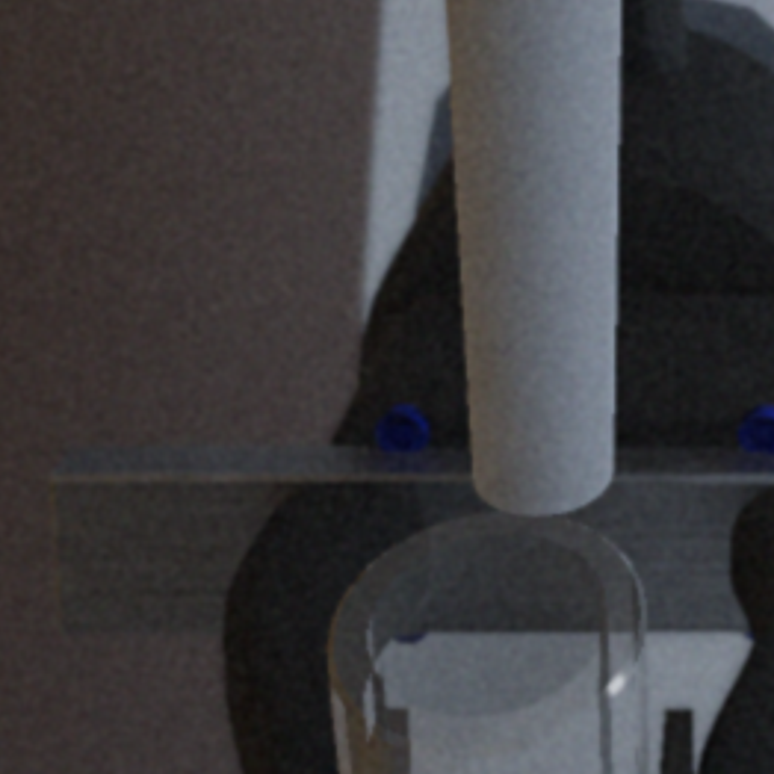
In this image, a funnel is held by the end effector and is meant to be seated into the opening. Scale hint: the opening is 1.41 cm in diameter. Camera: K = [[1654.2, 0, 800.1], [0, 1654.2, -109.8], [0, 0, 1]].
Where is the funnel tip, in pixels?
(543, 472)
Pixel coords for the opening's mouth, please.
(489, 618)
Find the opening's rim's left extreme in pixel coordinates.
(367, 634)
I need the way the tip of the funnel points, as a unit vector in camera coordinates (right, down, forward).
[-0.02, 0.96, 0.27]
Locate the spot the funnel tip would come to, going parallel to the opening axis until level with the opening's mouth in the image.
(547, 551)
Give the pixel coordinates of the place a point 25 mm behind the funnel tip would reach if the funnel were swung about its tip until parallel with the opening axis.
(527, 113)
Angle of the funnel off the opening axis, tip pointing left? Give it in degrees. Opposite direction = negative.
1.2
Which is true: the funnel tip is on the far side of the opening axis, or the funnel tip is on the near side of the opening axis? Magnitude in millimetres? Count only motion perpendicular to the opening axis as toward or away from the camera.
Far side, 4.8 mm
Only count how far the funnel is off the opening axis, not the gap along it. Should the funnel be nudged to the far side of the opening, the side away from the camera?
No
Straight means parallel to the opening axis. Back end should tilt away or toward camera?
toward
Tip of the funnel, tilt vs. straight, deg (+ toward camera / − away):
5.7°
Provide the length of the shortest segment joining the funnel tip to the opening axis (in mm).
6.1 mm
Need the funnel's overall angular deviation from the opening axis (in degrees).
5.9 degrees
